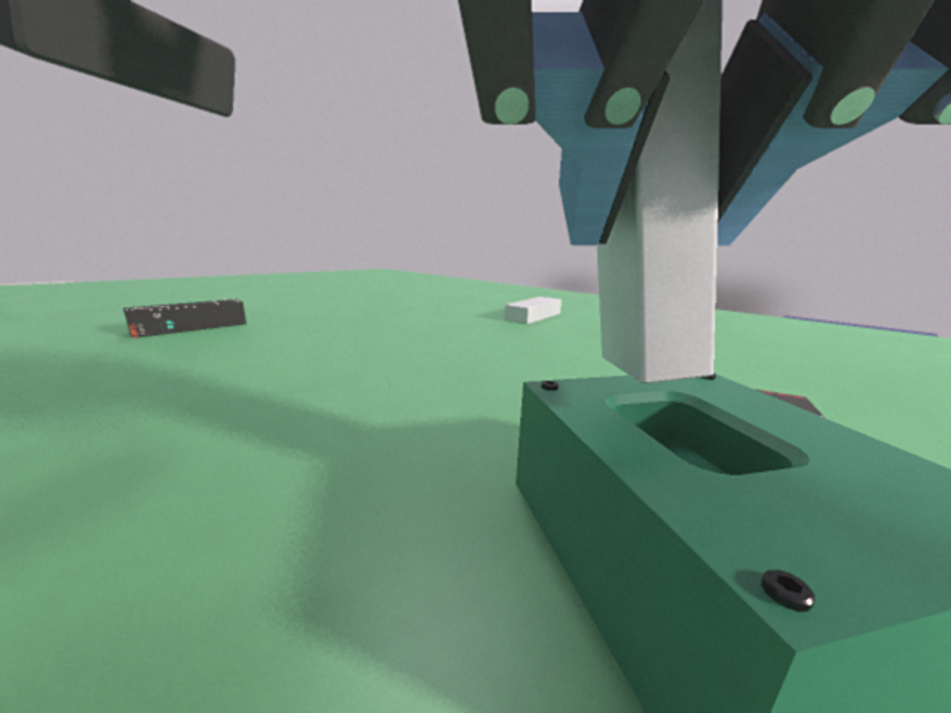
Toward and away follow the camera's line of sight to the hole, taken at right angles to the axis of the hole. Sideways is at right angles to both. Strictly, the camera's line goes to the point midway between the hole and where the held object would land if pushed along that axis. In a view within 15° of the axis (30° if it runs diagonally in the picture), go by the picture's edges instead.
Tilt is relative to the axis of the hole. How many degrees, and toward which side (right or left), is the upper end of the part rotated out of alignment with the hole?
10° to the left
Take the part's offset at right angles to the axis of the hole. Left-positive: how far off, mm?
10.6 mm
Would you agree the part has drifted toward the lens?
No
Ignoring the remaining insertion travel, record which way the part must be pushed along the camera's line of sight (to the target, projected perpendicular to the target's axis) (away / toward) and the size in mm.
Toward, 3.5 mm
